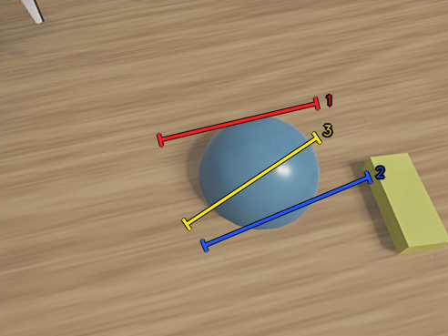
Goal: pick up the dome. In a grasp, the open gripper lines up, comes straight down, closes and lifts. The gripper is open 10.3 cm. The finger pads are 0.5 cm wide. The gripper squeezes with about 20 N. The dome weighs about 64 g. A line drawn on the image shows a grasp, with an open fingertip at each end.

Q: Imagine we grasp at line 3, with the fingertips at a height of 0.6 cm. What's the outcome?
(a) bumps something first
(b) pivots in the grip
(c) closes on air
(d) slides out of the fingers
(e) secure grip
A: e
